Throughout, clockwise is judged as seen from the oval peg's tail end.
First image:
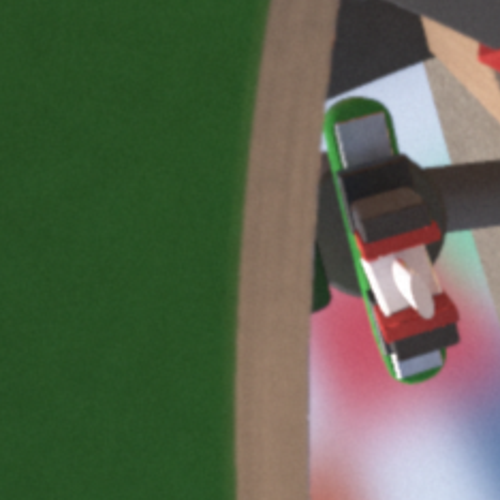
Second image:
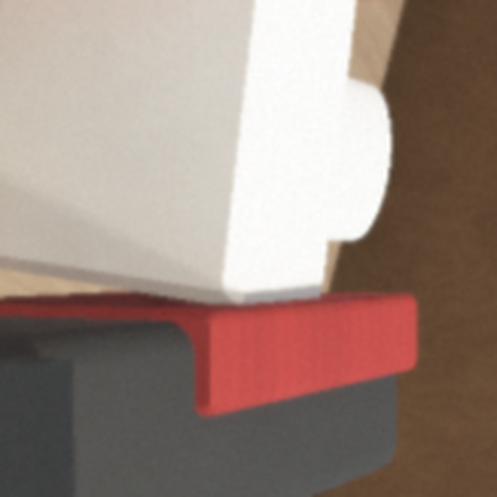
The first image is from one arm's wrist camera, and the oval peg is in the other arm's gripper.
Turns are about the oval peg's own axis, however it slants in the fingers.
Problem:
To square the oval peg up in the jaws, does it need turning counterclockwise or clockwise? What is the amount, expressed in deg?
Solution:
Counterclockwise, 8°
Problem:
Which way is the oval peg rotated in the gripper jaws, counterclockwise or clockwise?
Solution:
Clockwise
